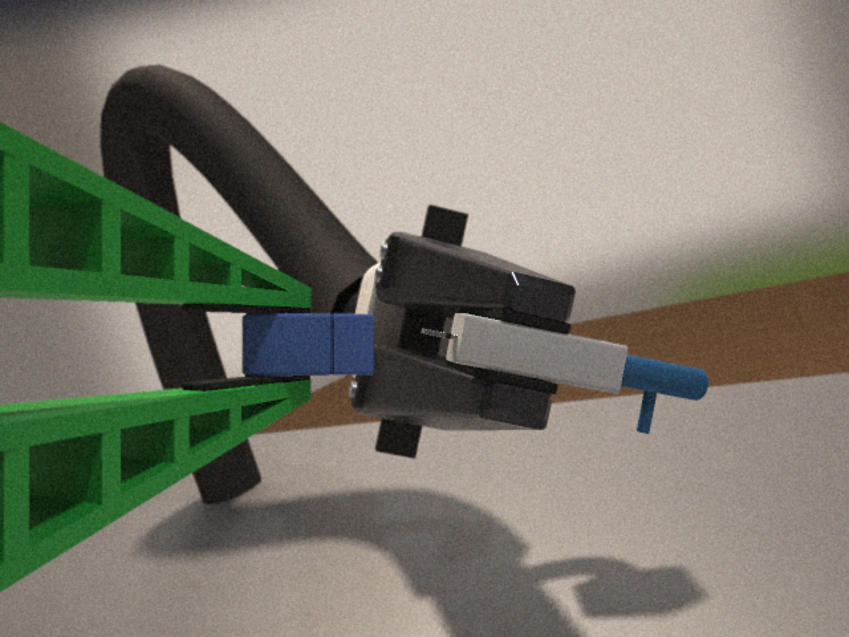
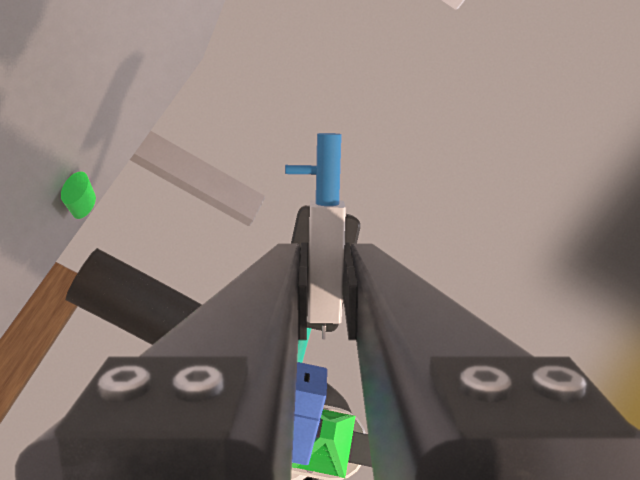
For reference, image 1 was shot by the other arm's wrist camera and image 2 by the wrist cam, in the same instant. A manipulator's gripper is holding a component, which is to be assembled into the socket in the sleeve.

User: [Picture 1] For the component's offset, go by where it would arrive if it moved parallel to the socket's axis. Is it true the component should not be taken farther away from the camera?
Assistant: No

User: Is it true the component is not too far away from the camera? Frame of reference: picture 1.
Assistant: Yes

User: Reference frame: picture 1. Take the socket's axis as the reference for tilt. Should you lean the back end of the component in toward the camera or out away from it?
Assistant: away

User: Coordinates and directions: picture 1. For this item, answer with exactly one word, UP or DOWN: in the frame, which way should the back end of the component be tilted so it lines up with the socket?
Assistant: UP

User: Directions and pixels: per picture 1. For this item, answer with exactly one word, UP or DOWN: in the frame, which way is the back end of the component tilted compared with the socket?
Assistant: DOWN

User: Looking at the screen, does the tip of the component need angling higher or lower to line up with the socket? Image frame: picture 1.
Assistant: Lower

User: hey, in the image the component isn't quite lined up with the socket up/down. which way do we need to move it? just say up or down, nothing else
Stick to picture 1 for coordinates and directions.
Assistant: down
